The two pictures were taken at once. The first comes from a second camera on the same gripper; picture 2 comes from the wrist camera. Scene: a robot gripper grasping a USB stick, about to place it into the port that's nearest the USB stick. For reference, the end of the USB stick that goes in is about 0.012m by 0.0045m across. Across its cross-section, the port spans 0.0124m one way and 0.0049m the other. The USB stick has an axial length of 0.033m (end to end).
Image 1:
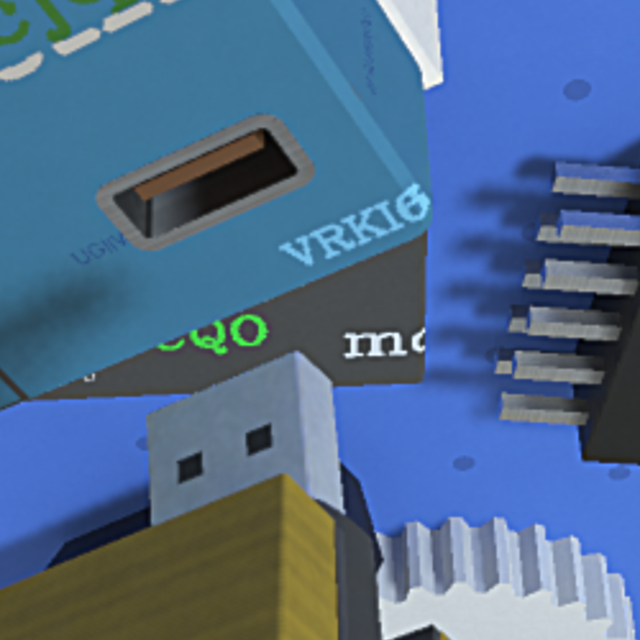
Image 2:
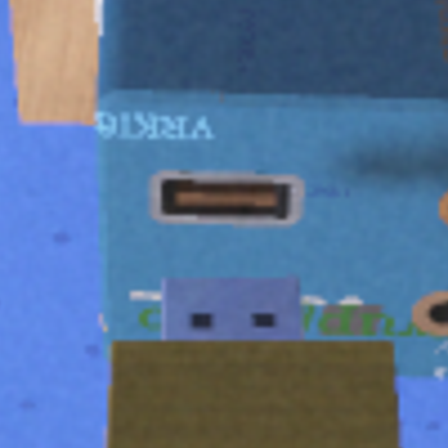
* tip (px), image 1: (237, 396)
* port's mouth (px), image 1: (204, 184)
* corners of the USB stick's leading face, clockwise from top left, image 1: (143, 412), (297, 347), (332, 379), (181, 442)
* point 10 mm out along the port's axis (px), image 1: (204, 290)
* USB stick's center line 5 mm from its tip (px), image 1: (242, 459)
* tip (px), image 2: (230, 294)
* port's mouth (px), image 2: (226, 198)
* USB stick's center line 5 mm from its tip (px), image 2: (232, 334)
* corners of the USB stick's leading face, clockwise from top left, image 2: (161, 276), (299, 274), (298, 312), (163, 314)
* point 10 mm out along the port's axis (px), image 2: (226, 279)
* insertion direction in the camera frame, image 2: [0.00, -0.84, 0.55]
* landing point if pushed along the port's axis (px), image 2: (230, 164)
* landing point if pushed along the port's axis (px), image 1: (235, 227)

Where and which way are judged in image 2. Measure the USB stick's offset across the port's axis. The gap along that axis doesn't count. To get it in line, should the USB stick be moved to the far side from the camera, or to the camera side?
To the far side from the camera, 4.6 mm.

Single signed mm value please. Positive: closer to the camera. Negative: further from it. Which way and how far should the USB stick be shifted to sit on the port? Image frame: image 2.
-4.6

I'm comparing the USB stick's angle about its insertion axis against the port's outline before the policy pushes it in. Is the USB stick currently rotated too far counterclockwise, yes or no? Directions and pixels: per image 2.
Yes.

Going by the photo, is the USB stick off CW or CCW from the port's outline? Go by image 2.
It's off 2° CCW.

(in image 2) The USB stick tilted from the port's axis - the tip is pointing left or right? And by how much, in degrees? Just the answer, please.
left, 1°

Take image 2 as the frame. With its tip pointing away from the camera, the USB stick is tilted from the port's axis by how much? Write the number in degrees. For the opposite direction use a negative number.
8

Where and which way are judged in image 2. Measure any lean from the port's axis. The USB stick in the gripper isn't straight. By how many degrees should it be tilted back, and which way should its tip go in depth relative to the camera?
8°, tip toward the camera

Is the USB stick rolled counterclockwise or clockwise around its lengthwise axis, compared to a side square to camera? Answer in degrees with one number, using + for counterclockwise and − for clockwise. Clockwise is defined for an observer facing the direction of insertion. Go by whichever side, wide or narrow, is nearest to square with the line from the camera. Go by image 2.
-1
